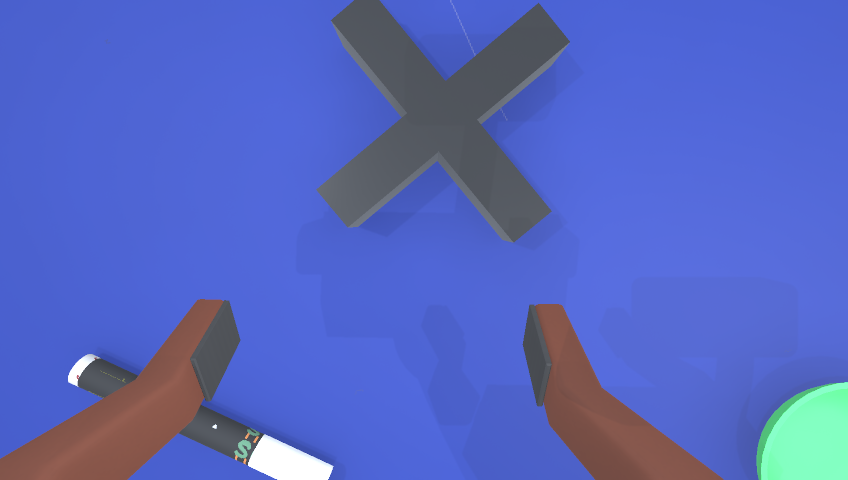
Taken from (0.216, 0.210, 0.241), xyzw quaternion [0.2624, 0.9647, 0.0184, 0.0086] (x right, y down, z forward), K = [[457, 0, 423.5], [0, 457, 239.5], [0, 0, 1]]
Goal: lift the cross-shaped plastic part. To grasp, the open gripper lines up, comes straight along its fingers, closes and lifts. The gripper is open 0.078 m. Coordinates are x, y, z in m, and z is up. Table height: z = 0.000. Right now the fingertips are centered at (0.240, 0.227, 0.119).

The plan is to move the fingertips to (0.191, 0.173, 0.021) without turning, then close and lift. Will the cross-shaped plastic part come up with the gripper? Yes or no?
Yes

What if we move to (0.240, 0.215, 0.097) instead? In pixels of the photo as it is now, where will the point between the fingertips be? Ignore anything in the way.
(369, 272)

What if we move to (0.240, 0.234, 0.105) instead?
(397, 332)
